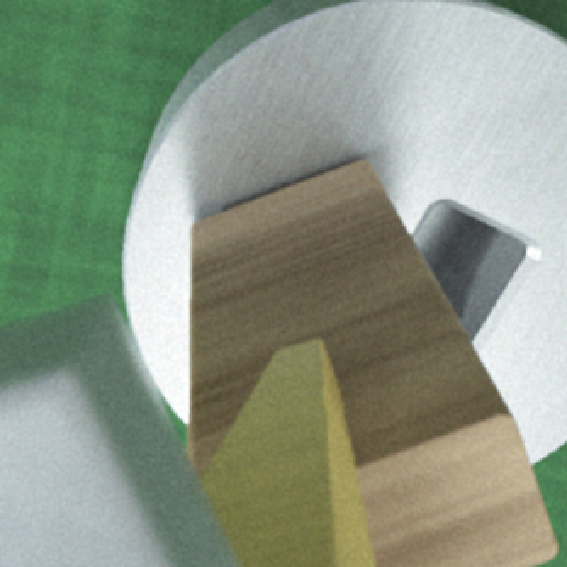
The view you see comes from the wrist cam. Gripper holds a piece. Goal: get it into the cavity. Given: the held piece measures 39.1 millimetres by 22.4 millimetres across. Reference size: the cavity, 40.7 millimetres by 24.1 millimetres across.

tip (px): [296, 238]
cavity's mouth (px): [440, 305]
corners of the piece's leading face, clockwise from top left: [186, 225], [368, 156], [401, 250], [226, 315]
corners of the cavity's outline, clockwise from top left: [439, 202], [535, 248], [441, 400], [347, 360]
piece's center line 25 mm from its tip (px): [311, 297]
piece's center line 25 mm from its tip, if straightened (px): [305, 292]
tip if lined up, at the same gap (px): [443, 310]
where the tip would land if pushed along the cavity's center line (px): [295, 233]
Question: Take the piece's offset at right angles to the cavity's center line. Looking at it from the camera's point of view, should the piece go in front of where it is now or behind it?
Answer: behind
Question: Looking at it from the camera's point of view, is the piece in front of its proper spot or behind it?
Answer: front
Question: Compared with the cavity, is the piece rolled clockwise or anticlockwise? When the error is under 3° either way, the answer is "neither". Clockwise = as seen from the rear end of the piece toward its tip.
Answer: clockwise
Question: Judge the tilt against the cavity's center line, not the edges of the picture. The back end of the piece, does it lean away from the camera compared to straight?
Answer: Yes
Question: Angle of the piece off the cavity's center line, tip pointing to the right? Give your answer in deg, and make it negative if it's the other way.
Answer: -1.7
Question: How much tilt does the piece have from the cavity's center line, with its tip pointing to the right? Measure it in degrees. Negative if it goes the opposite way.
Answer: -1.7
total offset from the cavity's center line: 36.1 mm
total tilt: 3.3°
